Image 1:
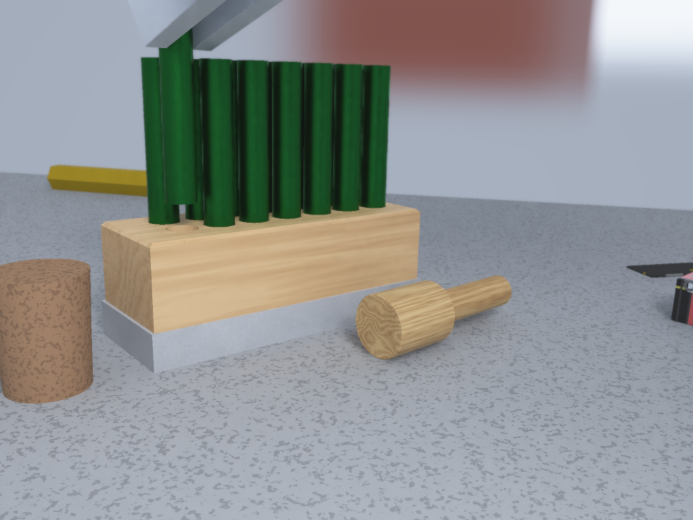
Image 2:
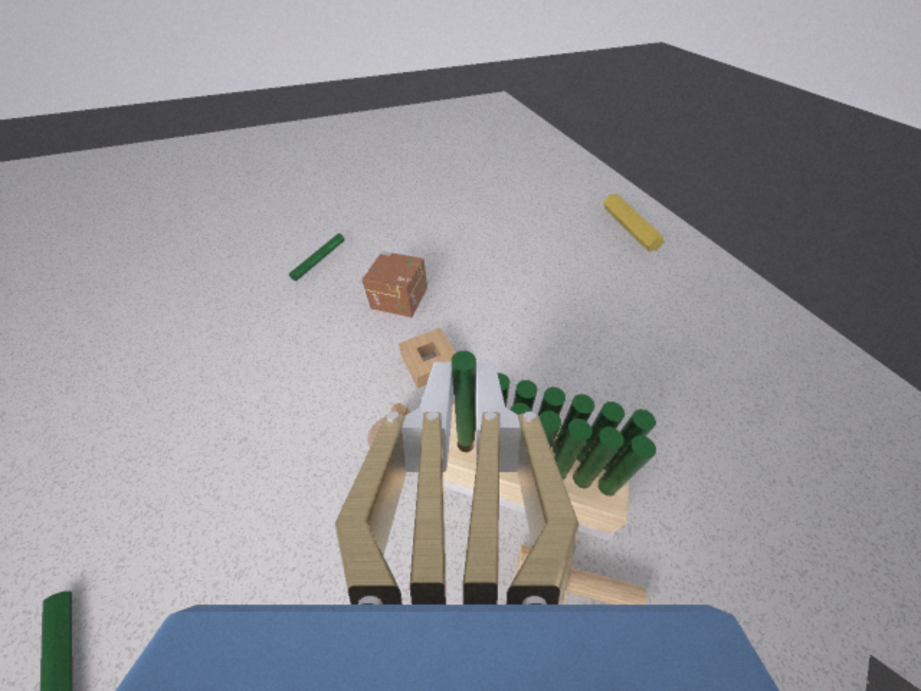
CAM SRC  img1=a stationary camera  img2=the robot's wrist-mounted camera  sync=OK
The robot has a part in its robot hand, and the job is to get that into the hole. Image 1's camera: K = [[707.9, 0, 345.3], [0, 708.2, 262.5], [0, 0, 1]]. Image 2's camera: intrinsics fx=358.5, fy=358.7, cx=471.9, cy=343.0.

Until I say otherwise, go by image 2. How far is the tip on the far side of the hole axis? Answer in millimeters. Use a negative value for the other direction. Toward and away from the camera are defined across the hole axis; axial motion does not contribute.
0.1

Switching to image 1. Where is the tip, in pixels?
[181, 201]

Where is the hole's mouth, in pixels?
[182, 228]

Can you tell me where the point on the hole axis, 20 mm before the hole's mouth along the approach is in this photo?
[180, 174]

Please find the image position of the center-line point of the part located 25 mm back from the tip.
[178, 133]

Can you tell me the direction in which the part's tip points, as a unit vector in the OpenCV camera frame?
[-0.02, 0.97, 0.25]

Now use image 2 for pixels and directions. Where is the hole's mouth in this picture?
[466, 443]

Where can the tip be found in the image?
[466, 437]

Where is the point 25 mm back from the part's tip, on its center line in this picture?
[465, 419]

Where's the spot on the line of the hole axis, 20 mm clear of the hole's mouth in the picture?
[465, 430]

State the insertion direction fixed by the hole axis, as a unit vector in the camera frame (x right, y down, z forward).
[0.00, 0.63, 0.78]

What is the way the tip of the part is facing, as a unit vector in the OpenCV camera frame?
[0.00, 0.63, 0.78]

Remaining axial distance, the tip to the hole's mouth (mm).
10.0 mm

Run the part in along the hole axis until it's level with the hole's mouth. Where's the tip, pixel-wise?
[466, 443]

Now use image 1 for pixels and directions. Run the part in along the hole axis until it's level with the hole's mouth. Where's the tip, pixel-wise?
[182, 228]
